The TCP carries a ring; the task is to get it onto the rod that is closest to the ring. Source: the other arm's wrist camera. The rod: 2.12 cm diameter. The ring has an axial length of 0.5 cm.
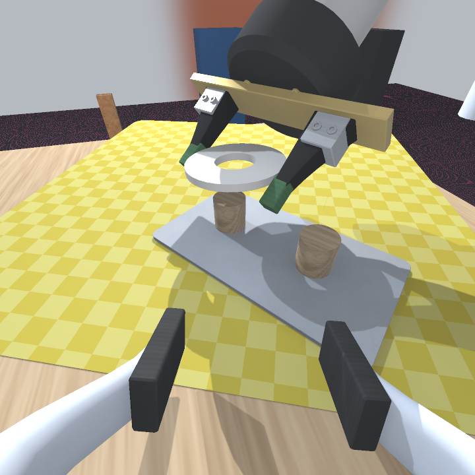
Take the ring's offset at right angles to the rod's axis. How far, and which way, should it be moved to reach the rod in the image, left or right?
4.4 mm left
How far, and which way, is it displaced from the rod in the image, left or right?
4.4 mm right
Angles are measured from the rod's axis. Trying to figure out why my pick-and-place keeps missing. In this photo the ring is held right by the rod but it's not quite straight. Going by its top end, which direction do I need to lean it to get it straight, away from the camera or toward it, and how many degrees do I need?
Toward the camera, 2°
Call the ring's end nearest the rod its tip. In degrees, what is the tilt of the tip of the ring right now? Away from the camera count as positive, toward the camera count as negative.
-2°
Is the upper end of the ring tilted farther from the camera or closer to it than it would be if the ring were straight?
farther
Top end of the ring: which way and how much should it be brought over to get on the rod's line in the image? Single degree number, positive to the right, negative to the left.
2°
